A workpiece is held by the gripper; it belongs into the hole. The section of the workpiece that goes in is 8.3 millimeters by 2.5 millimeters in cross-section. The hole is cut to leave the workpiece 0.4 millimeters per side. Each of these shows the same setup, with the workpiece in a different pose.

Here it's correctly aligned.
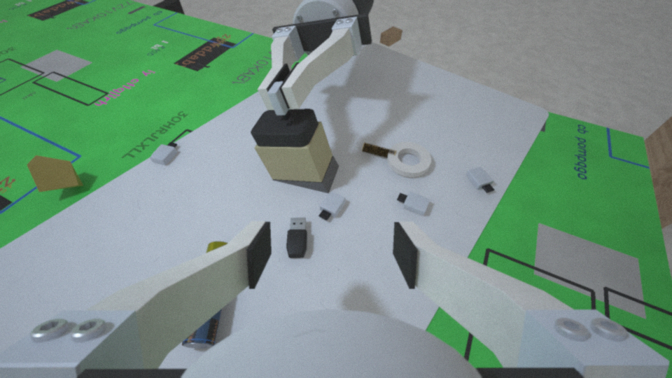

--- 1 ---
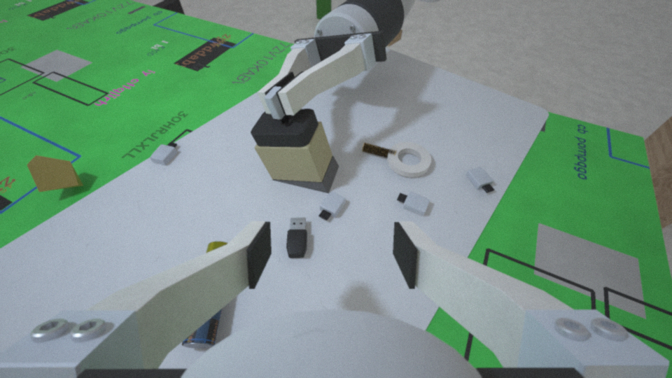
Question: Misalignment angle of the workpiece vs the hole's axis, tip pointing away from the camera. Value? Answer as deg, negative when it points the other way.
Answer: 1

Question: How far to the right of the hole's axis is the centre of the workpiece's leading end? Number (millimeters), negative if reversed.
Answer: -2.5

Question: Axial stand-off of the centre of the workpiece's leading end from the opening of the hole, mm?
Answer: 0.3 mm

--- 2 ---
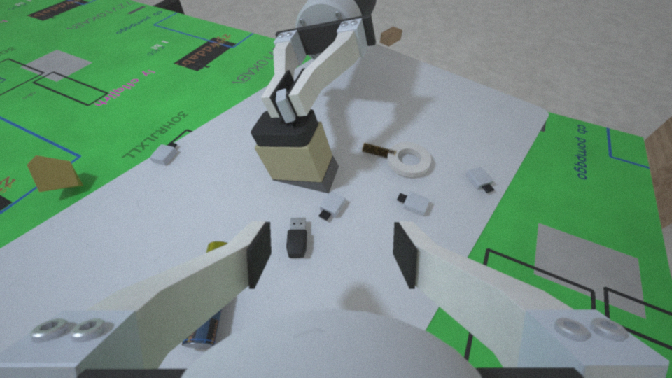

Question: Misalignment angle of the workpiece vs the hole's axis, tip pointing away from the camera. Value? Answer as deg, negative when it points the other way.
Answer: 0

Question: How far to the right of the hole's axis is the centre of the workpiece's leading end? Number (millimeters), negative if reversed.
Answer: 2.6

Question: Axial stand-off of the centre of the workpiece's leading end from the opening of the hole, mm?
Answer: 0.4 mm
